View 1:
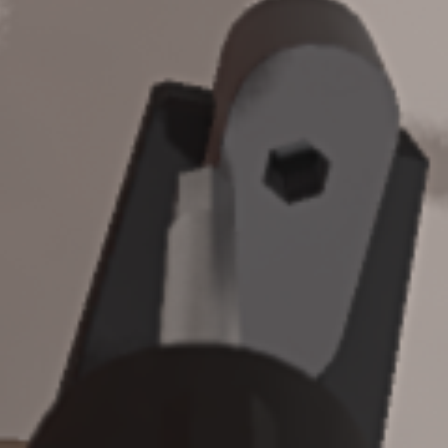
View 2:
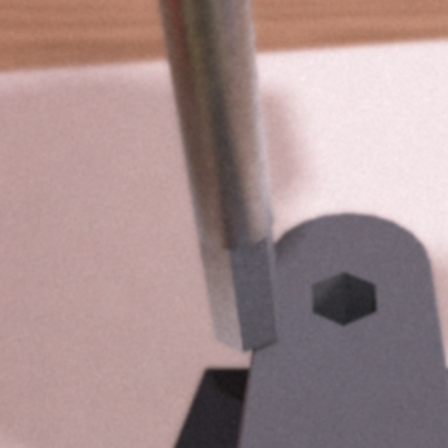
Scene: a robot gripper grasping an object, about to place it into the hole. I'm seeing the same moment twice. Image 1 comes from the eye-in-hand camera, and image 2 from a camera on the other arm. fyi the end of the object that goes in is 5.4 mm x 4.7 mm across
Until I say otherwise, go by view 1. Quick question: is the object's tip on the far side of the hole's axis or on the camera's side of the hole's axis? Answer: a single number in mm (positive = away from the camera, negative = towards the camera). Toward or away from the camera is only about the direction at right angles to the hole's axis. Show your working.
View 1: tip at (203, 194), hole at (296, 172)
View 2: tip at (249, 328), hole at (343, 297)
Let g be the gap along the axis, d the offset away from view 1's camera, and s the offset to the right in view 1
s ≈ -8.0 mm
In view 1 it looks 0.1 mm out along the axis: 0.37 g + 0.92 d + 0.07 s = 0.1
In view 2 it looks -2.2 mm out along the axis: 0.72 g - 0.65 d + 0.25 s = -2.2
Solving: g = 0.3 mm, d = 0.6 mm
Answer: 0.6
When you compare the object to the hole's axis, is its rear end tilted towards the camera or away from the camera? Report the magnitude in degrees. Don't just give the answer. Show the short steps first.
If it were straight, the object would be seen about 22° from end-on
It's seen about 22° from end-on
Its rear end leans 22 - 22 = 0°
Answer: 0 degrees
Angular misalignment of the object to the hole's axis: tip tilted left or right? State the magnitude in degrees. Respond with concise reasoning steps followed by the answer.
Tip at (203, 194)
30 mm back along its center line: (200, 362)
If it were straight, that would be at (216, 365)
The difference has a component of 15.2 px left
At about 15.13 px/mm, that's 15.2 / 15.13 = 1.0 mm
Its rear end leans asin(1.0 / 30) = 2° that way, so its tip points right
Answer: Right, 2 degrees
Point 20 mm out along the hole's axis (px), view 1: (319, 273)
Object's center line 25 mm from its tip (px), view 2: (208, 26)
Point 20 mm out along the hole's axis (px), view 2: (342, 77)
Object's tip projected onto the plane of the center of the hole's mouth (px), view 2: (249, 330)
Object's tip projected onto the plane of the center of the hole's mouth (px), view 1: (203, 193)
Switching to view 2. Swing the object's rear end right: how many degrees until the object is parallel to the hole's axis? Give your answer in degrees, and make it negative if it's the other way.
2
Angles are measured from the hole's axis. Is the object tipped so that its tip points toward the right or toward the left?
Its tip points toward the right.
